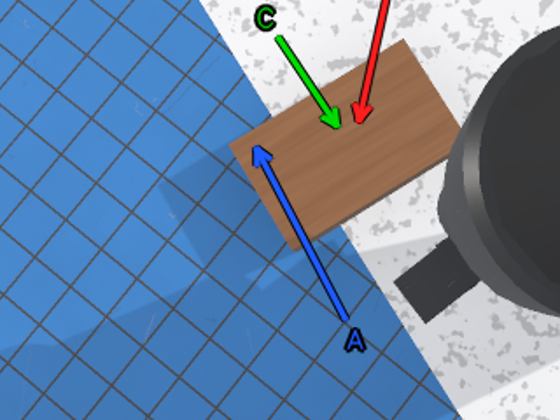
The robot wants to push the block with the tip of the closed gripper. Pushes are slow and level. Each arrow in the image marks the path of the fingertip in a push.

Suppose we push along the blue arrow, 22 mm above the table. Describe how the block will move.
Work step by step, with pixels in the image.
The push goes from (345, 318) to (256, 149).
In the image, it goes mostly up.
The center of mass is at (349, 147).
The push's line passes left of the center of mass.
Pushing up, left of the center of mass, turns it clockwise.
Answer: It slides, and turns clockwise by about 45° (seen from above).
